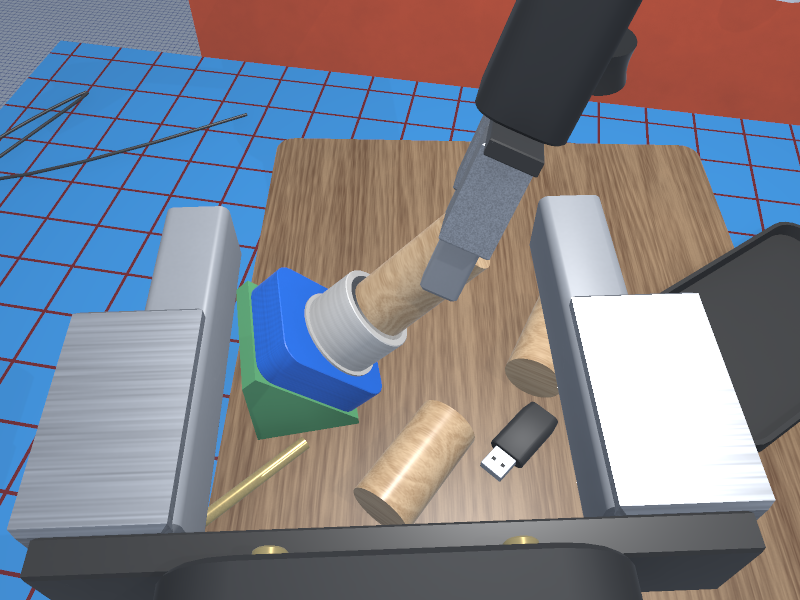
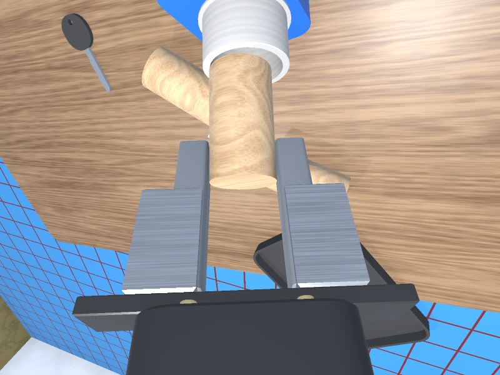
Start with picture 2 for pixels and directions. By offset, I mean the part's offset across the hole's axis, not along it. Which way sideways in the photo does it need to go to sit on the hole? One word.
right

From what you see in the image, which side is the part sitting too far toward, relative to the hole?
The left

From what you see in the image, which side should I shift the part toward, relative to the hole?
The right

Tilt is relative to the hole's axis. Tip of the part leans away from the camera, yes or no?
Yes
